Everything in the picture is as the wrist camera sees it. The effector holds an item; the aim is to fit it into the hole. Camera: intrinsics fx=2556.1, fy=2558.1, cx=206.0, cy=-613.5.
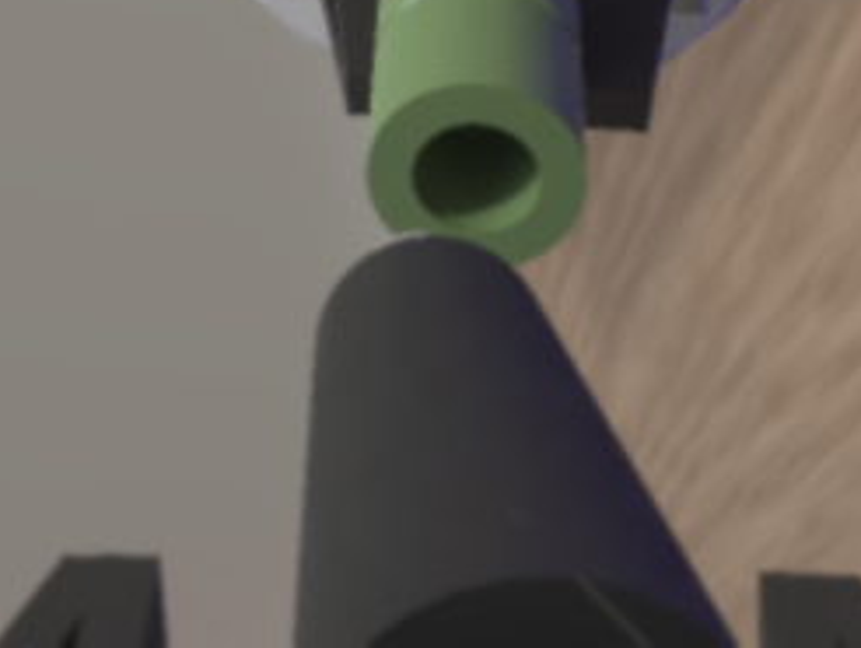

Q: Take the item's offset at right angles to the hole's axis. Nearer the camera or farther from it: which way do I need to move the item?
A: Farther from it.
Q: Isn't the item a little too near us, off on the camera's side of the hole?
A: Yes
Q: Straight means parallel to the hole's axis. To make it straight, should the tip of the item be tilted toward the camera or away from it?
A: The tip should be tilted 19° toward the camera.
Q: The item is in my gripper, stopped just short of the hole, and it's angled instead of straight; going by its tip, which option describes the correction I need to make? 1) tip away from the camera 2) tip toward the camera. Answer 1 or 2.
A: 2
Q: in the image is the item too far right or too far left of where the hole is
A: too far left
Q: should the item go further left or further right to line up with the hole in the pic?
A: further right
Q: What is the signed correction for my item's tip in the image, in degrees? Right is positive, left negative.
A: 6°
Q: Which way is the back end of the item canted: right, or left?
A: It's canted right.
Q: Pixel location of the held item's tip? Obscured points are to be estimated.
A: [417, 288]
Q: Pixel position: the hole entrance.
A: [476, 178]
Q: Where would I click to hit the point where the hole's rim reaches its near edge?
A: [478, 123]
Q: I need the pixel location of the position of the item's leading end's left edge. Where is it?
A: [363, 286]
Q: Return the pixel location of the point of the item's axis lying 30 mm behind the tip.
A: [486, 587]
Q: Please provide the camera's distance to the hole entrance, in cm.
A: 13.7 cm
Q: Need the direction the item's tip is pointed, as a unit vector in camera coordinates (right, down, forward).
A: [0.00, 0.00, 1.00]
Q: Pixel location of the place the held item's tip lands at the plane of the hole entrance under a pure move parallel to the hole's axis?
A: [423, 152]
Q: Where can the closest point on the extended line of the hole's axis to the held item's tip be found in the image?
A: [474, 316]
